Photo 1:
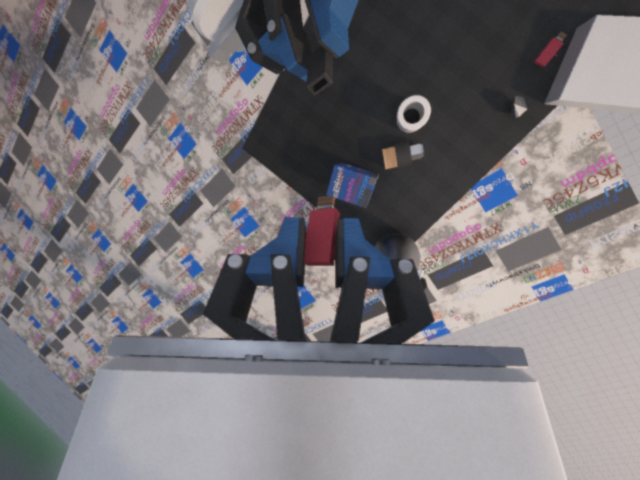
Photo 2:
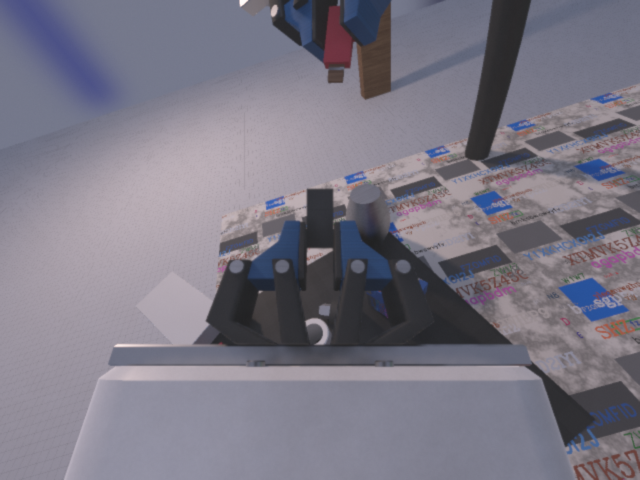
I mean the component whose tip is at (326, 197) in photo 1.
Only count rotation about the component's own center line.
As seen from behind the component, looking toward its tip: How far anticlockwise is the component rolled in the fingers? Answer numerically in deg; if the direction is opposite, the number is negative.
25
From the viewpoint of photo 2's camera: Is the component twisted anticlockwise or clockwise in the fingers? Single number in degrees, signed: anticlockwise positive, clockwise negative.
-25
